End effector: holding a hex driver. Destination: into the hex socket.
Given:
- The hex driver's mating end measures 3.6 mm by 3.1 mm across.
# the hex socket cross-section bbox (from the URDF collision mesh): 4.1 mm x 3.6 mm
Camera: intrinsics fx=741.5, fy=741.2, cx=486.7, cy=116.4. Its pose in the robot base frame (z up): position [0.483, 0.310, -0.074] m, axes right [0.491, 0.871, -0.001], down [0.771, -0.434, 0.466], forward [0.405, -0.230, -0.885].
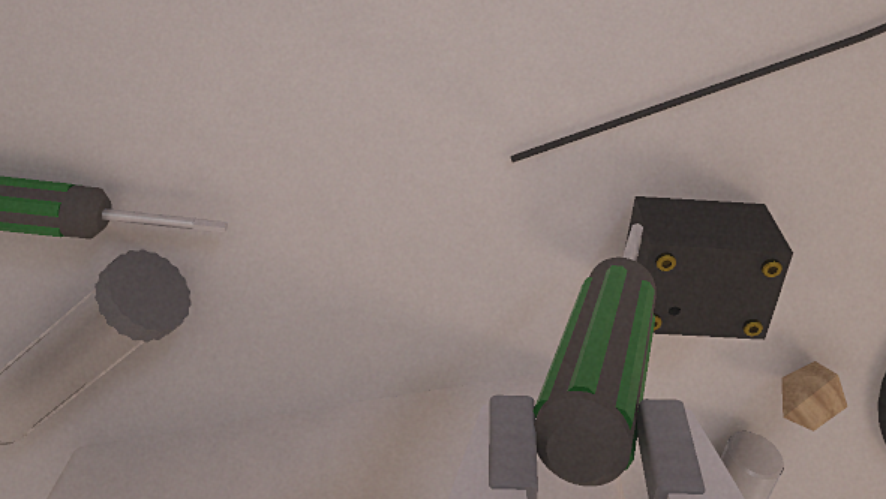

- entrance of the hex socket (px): (674, 311)
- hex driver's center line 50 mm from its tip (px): (617, 305)
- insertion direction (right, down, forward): [0.00, -0.47, 0.88]
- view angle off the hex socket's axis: 44°
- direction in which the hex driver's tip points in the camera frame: [0.28, -0.21, 0.94]
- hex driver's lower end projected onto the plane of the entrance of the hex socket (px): (637, 227)
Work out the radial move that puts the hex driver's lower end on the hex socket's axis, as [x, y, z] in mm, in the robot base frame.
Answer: [35.0, -3.0, 0.0]
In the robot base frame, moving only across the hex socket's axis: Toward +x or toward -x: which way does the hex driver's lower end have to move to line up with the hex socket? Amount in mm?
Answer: +x, 35 mm
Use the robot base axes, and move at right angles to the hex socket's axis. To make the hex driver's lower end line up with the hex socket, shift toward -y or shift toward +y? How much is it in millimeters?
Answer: -y, 3 mm
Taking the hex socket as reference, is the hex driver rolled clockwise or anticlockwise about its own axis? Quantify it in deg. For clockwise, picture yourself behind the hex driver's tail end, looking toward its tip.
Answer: Unclear from this view: probably between 5° clockwise and 35° anticlockwise. A closer look or another angle would help.
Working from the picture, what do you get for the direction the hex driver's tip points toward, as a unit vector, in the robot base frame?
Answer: [0.36, 0.12, -0.93]
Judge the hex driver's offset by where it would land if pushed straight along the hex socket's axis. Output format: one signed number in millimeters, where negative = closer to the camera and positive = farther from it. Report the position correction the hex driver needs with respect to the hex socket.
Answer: 35
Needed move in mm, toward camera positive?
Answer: -35 mm
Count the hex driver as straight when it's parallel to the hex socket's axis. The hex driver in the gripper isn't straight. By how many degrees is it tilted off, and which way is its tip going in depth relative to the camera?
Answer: 20°, tip away from the camera
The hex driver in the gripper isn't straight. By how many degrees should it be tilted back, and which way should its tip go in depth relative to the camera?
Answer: 20°, tip toward the camera
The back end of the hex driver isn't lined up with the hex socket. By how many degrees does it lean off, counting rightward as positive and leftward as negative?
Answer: -11°
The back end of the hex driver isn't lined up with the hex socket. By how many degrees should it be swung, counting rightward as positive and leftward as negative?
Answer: +11°
